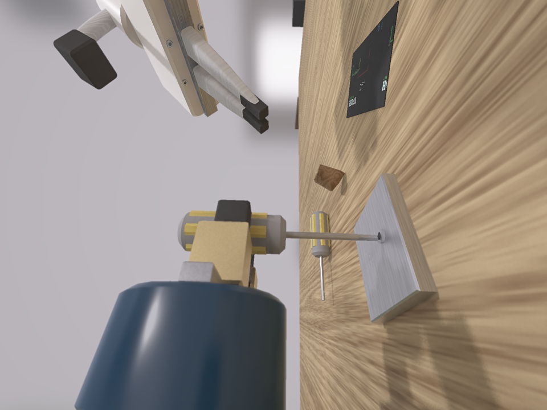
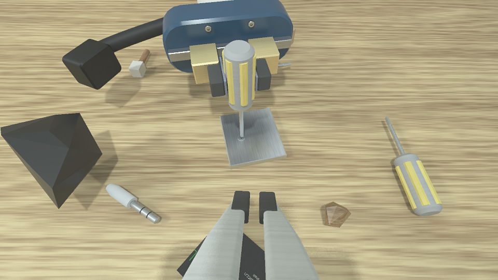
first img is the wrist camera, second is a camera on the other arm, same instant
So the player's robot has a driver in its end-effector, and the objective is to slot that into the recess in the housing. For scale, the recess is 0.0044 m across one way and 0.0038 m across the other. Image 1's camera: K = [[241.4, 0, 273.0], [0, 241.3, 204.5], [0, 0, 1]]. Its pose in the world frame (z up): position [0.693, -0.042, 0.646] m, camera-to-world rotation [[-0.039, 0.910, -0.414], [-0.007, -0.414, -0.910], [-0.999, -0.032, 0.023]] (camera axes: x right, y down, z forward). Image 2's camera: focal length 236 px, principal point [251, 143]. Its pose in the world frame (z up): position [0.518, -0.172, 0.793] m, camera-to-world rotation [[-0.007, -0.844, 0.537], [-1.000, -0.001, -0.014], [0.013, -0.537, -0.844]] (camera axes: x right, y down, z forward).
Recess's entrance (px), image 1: [379, 236]
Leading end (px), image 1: [376, 237]
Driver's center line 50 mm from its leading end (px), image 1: [281, 234]
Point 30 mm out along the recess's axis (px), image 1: [321, 234]
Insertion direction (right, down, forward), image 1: [1.00, 0.03, -0.02]
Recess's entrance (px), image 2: [241, 137]
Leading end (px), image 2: [241, 135]
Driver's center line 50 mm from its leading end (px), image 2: [240, 102]
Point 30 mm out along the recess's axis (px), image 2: [240, 118]
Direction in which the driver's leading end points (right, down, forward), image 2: [-0.01, 0.54, 0.84]
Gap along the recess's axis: 1 mm
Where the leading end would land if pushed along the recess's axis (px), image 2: [242, 136]
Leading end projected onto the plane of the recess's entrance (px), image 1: [378, 238]
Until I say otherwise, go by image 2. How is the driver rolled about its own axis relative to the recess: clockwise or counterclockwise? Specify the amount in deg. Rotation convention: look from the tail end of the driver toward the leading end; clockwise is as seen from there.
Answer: Unclear from this view: somewhere between 53° clockwise and 12° counterclockwise. A closer look or another angle would help.
